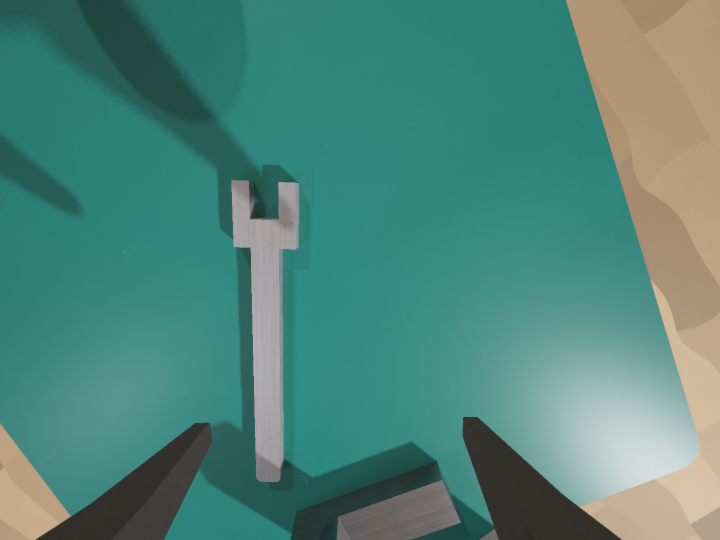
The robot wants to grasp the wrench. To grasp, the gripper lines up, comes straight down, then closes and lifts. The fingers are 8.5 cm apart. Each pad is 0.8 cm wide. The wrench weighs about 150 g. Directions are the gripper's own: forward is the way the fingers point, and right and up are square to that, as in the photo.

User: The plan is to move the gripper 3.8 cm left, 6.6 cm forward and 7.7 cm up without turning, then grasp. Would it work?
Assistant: Yes

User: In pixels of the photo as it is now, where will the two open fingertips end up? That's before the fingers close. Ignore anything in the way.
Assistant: [166, 197] and [348, 192]

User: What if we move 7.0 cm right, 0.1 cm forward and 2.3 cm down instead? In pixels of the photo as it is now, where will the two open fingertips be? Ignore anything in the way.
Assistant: [417, 480] and [658, 475]

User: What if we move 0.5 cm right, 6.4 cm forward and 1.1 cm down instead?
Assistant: [272, 370] and [439, 366]
